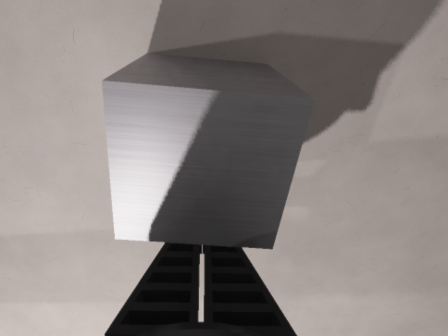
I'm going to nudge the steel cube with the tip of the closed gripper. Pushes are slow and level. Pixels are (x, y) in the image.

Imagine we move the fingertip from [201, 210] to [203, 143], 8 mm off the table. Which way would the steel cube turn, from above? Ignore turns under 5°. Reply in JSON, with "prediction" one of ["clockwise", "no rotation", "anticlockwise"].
{"prediction": "no rotation"}

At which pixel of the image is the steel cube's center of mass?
[202, 138]

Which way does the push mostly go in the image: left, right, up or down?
up
